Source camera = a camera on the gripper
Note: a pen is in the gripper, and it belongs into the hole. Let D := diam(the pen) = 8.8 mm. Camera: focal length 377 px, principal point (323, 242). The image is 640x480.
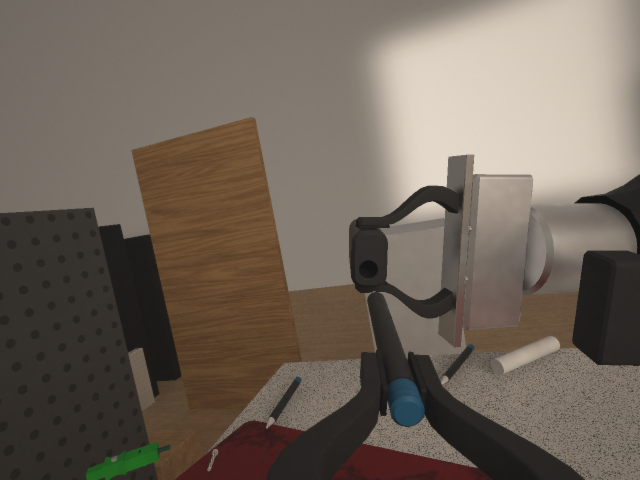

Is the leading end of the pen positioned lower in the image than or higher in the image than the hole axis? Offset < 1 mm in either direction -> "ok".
Lower
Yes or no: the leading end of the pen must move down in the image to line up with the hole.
No
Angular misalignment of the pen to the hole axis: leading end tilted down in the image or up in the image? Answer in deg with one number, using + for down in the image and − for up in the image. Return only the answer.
0.0
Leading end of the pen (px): (373, 291)
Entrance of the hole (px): (368, 270)
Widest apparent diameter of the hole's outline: 18 px
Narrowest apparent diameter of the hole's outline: 18 px
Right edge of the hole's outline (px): (377, 270)
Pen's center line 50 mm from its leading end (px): (384, 328)
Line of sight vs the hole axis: 14.3°
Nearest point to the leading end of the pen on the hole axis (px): (373, 286)
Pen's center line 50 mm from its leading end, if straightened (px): (384, 328)
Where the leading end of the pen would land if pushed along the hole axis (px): (369, 275)
